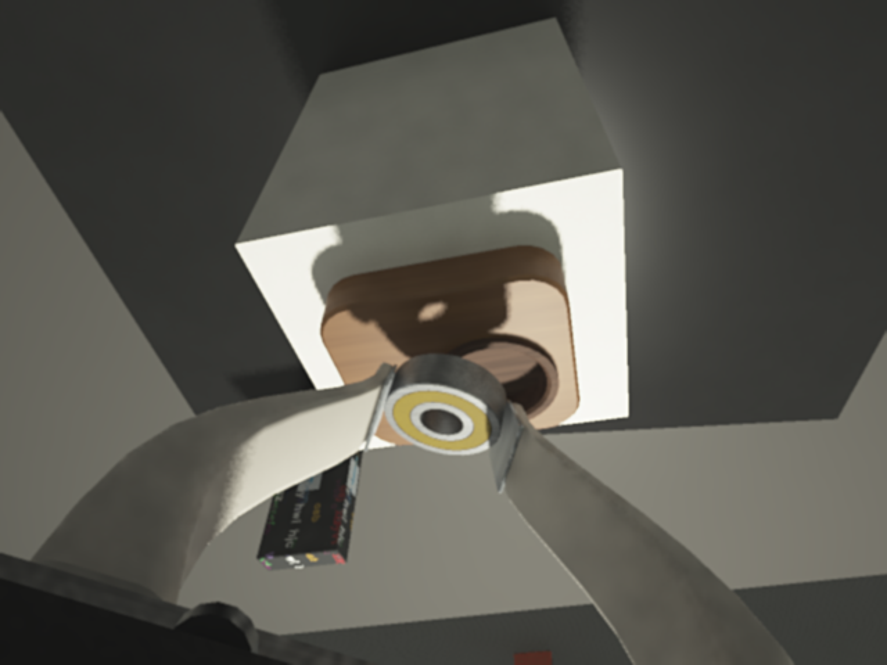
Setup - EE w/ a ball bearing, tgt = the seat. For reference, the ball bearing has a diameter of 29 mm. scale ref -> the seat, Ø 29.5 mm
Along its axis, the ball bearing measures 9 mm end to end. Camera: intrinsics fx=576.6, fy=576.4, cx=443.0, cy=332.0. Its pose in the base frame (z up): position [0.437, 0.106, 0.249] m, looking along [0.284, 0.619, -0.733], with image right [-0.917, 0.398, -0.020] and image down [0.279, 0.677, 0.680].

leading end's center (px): [449, 392]
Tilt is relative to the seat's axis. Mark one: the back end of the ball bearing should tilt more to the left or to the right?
right
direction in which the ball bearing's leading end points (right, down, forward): [0.20, -0.72, 0.67]
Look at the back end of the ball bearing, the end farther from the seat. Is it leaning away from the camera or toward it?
Away
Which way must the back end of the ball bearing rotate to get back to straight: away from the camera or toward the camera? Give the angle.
Toward the camera, 3.7°
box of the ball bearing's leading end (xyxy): [393, 354, 506, 425]
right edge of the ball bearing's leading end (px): [506, 400]
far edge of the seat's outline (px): [494, 421]
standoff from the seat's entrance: 1.19 cm
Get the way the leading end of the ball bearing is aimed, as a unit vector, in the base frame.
[-0.20, 0.01, -0.98]
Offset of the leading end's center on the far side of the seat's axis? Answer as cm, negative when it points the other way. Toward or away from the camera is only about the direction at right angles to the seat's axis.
-1.22
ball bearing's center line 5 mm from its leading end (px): [445, 408]
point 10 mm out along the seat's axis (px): [496, 416]
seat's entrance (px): [495, 388]
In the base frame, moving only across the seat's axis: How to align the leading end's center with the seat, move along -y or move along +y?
+y
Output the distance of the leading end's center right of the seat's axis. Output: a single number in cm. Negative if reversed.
-1.23
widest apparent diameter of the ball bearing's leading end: 115 px
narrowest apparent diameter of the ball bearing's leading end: 68 px
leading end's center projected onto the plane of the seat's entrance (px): [449, 358]
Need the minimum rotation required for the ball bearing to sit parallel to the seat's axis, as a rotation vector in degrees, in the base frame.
[0, -11, 0]
